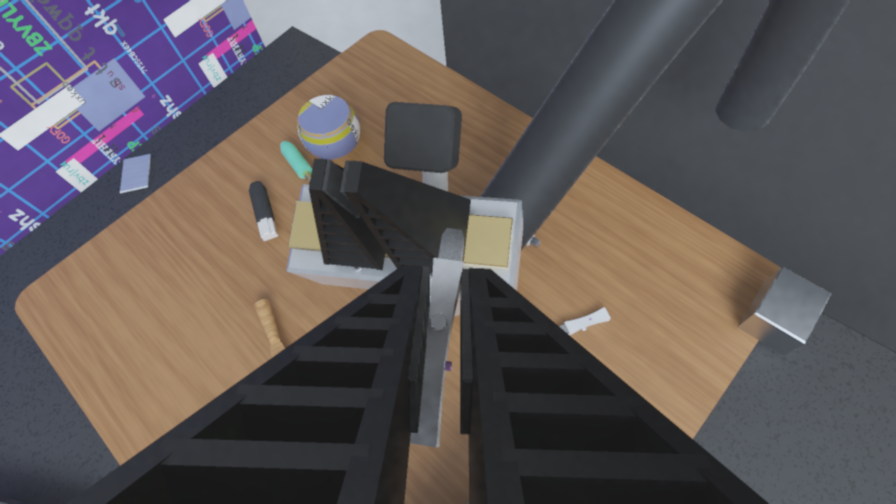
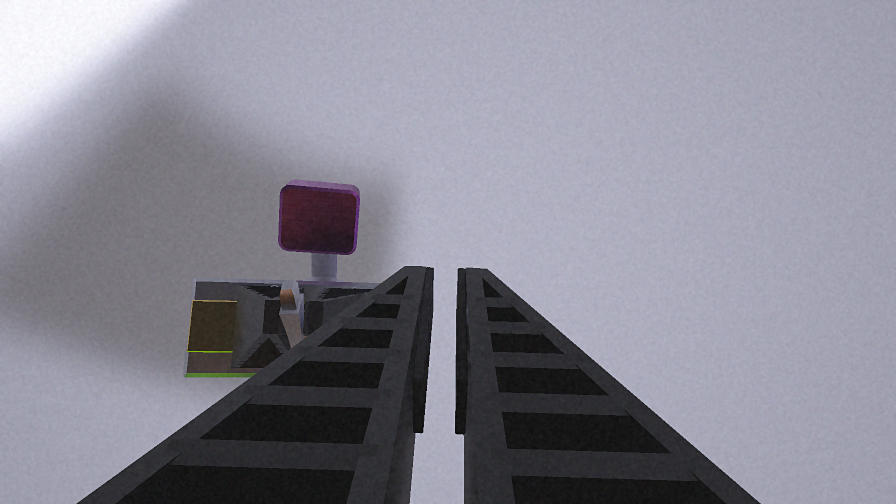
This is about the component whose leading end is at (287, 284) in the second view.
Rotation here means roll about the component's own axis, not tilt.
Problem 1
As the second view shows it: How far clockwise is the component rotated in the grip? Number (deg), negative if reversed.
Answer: 2.2

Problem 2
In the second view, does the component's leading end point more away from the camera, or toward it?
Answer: toward
